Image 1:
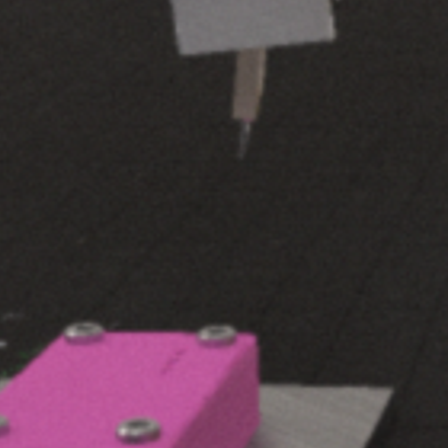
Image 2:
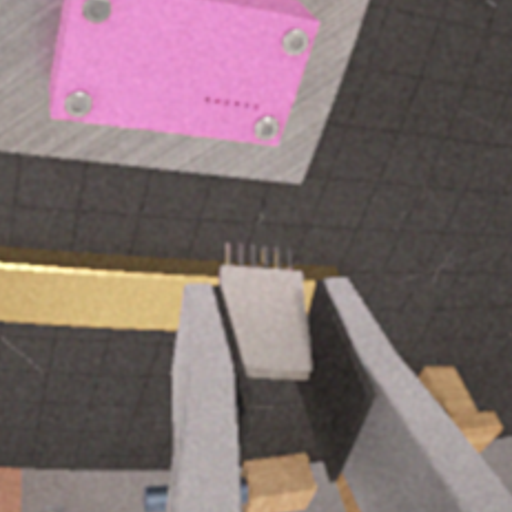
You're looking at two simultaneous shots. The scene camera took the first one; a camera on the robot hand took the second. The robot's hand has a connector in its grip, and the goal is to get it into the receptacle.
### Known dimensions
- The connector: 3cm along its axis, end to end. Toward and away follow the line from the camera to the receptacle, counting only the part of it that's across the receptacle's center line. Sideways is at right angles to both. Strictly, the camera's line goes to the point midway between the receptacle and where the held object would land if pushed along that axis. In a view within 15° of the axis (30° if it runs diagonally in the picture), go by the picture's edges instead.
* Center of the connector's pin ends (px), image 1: (244, 142)
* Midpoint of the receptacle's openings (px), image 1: (173, 360)
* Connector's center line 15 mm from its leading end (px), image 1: (251, 53)
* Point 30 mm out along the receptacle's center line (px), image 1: (163, 183)
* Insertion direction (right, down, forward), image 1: [0.02, 0.97, 0.25]
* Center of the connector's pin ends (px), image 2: (258, 247)
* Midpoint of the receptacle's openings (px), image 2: (232, 103)
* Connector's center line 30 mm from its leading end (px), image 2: (265, 370)
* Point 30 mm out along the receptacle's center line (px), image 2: (269, 173)
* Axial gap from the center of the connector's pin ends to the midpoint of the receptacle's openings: 36.9 mm
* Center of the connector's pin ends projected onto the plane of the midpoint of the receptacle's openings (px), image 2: (217, 151)
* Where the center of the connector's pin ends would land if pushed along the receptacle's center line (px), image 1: (254, 362)
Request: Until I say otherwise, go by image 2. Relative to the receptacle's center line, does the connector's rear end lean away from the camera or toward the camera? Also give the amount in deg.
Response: Away, 2°
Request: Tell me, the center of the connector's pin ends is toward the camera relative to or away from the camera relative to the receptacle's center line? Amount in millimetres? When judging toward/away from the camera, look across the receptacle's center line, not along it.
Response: Away, 10.8 mm
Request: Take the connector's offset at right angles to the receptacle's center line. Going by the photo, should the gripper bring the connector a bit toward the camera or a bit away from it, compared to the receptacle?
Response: A bit toward the camera, 10.8 mm.
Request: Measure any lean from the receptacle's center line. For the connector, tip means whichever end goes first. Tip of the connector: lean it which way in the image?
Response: Left
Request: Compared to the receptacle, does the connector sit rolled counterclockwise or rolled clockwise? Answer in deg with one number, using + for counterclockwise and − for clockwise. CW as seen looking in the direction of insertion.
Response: 9
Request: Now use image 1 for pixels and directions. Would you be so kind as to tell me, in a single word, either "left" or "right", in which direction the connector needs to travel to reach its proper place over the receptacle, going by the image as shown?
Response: left
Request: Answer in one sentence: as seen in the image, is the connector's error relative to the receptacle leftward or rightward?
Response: Its error is rightward.
